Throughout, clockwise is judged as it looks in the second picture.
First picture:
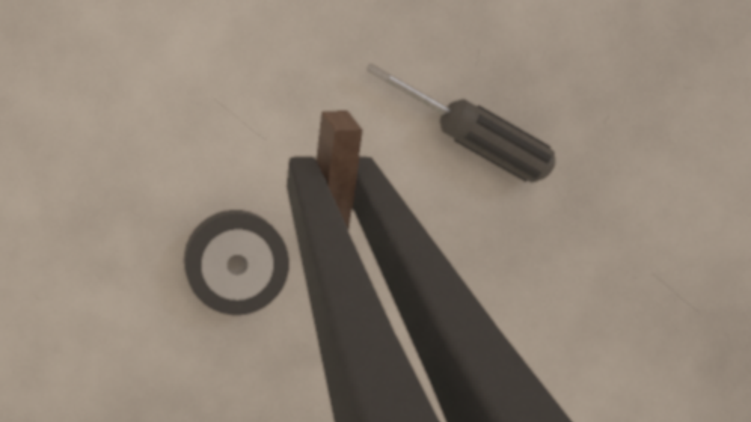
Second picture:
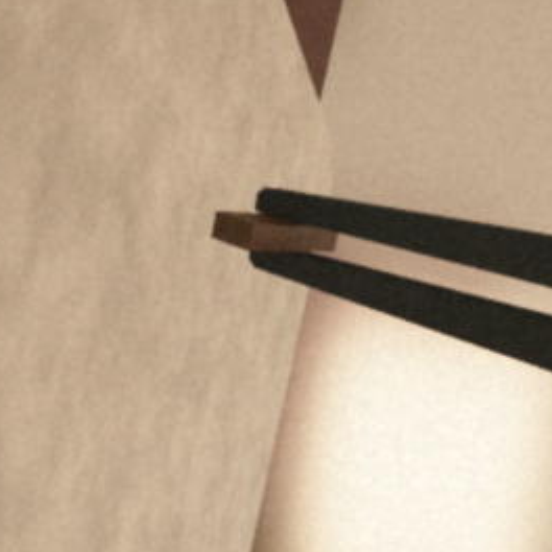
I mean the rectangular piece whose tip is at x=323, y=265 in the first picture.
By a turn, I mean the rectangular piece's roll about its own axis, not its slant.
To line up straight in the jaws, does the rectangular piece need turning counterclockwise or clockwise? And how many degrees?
5 degrees counterclockwise

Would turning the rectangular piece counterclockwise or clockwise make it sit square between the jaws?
Counterclockwise
